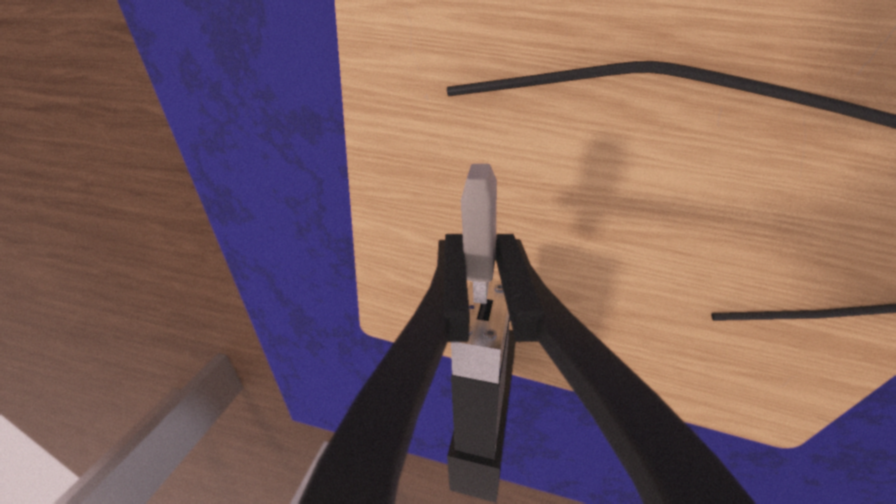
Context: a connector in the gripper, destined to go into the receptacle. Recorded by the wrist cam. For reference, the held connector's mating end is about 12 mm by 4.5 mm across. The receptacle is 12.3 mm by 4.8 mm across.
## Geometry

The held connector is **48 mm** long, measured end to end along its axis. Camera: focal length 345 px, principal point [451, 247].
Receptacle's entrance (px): [485, 309]
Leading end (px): [481, 291]
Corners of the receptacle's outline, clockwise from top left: [481, 298], [493, 299], [488, 321], [476, 319]
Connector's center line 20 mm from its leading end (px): [480, 248]
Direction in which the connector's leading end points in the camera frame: [0.07, 0.78, 0.62]
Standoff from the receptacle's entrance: 10 mm
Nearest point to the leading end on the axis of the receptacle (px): [485, 288]
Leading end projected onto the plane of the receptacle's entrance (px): [481, 312]
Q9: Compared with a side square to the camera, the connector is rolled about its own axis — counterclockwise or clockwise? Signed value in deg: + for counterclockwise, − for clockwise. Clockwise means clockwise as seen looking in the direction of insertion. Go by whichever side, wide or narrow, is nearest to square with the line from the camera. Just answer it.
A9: -8
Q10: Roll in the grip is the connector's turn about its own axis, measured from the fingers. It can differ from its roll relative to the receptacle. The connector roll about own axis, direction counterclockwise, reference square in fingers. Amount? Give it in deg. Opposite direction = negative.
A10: -11
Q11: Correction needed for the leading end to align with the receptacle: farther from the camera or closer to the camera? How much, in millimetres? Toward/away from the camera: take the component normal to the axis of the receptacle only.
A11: 2 mm farther
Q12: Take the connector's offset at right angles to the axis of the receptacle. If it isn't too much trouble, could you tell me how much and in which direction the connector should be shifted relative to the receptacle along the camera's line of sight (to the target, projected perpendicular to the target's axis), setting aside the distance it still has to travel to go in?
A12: 2 mm away from the camera
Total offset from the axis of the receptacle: 2 mm
